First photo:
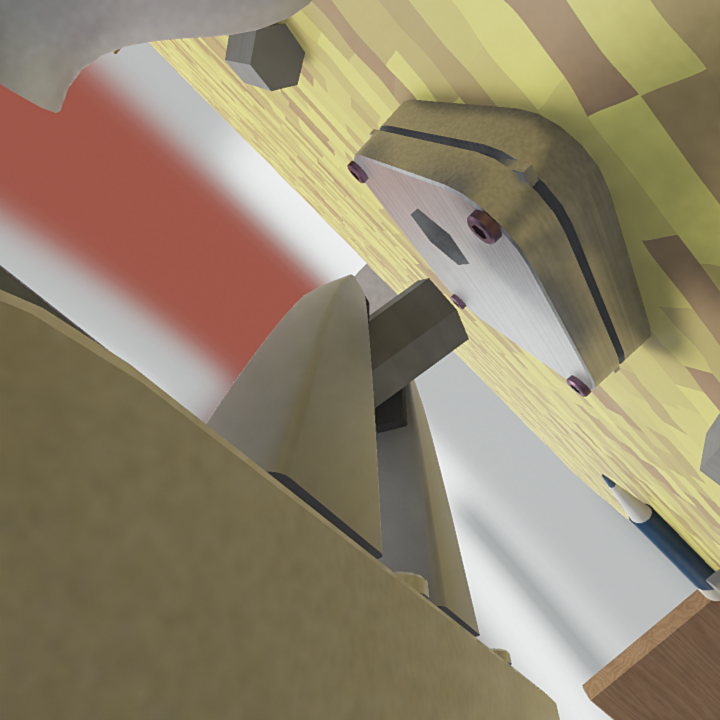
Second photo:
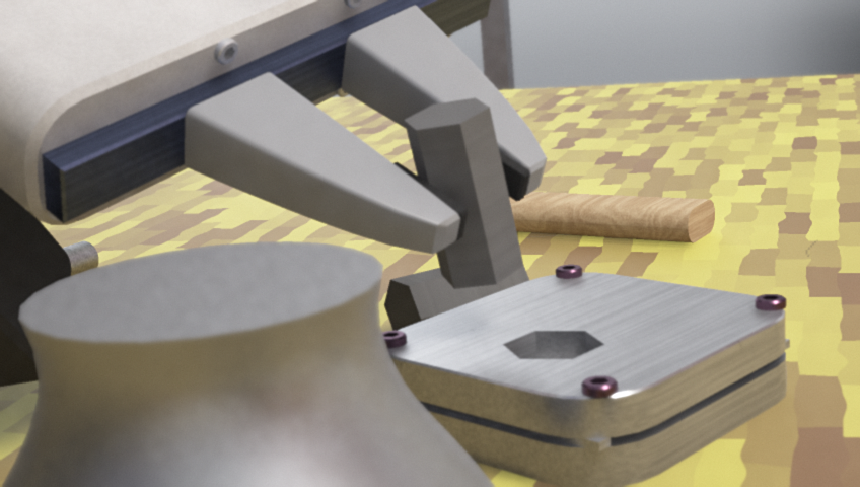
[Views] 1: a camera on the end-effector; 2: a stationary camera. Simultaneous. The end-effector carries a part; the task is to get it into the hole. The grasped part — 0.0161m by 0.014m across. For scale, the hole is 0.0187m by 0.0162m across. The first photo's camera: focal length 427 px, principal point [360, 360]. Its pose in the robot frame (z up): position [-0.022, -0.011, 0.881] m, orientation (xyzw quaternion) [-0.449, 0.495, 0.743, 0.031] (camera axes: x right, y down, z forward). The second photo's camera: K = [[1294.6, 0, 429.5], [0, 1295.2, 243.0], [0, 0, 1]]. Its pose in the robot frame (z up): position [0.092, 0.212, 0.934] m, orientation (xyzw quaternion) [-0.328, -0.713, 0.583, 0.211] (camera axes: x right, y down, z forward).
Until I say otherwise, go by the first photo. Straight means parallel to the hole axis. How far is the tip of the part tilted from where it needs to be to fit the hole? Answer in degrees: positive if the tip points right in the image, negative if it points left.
+9°
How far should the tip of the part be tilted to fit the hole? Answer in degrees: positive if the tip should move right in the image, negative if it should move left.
-9°
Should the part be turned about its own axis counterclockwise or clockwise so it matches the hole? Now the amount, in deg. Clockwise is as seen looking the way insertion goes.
0 deg
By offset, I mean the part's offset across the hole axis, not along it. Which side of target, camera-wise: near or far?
Near.
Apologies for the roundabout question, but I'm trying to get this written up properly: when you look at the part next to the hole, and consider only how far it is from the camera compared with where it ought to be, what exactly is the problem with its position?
It's too close to the camera
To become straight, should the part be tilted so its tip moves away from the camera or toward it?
It should be tilted so its tip moves toward the camera.
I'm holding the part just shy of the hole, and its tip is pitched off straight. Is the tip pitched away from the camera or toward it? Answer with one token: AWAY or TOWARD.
AWAY
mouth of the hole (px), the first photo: [439, 238]
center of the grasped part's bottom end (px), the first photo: [442, 308]
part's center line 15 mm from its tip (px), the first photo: [381, 353]
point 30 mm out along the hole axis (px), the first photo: [345, 334]
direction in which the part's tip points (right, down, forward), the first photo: [0.81, -0.59, 0.02]
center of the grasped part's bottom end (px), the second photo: [482, 270]
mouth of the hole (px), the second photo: [553, 344]
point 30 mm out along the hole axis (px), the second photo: [543, 182]
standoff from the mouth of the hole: 11.8 mm
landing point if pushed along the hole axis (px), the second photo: [486, 329]
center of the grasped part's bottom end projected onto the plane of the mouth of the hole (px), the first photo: [486, 264]
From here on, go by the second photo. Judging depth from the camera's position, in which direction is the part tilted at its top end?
Toward the camera's position
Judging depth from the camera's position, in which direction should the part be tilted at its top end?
Away from the camera's position
